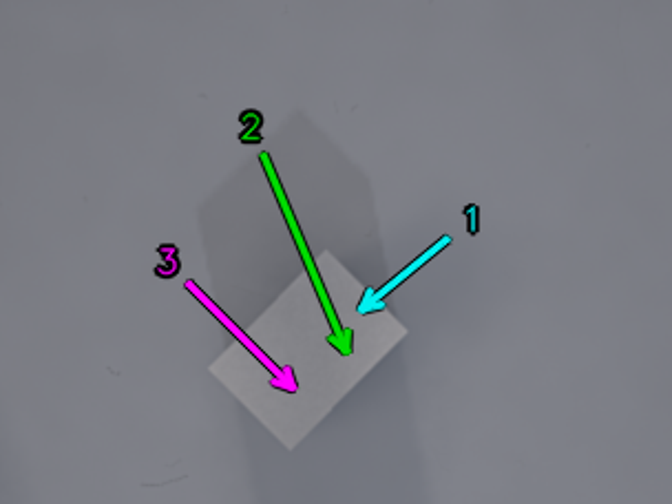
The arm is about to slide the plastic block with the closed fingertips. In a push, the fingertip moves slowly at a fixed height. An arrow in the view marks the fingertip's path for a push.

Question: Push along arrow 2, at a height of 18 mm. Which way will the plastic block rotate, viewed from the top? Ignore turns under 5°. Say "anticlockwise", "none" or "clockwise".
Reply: clockwise
